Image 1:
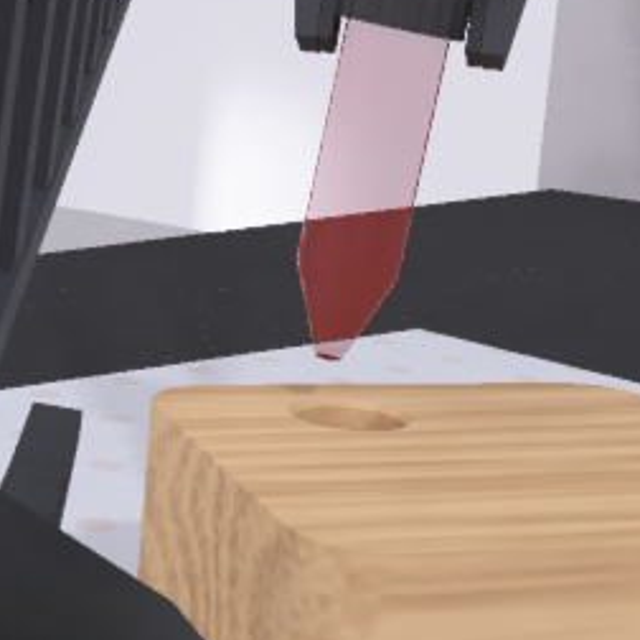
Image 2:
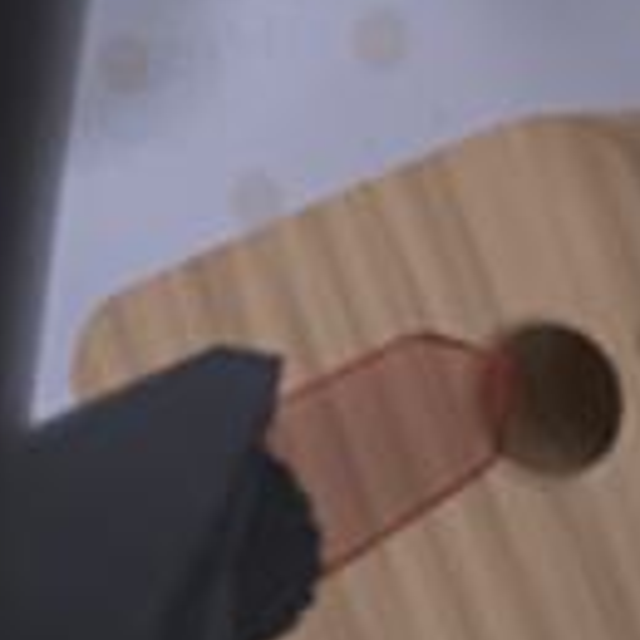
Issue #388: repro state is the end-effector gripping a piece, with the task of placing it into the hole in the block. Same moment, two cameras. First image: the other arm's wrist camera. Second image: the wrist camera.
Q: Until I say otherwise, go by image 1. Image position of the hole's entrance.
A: [350, 414]
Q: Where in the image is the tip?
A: [327, 357]
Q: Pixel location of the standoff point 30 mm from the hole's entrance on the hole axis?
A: [369, 219]
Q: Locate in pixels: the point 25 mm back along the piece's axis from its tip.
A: [362, 196]
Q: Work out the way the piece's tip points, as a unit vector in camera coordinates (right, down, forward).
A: [-0.21, 0.97, 0.16]
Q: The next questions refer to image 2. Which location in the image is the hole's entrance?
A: [545, 403]
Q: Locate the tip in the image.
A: [499, 373]
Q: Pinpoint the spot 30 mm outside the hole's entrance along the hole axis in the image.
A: [415, 454]
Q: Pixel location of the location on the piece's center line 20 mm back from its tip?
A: [403, 428]
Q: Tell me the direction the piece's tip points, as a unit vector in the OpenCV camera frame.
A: [0.43, -0.35, 0.83]
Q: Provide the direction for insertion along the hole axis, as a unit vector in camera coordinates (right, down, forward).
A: [0.40, -0.24, 0.88]
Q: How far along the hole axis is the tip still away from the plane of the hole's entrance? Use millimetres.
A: 9 mm
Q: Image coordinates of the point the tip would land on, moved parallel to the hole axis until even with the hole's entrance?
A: [534, 361]
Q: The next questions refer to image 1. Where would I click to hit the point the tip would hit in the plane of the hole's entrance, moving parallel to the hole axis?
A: [322, 413]
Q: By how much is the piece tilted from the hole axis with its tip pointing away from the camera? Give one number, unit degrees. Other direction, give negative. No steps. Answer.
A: 1
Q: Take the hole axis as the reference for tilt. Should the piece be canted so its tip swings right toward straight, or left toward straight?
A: Right
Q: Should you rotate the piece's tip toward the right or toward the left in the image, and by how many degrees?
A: Toward the right, 7°
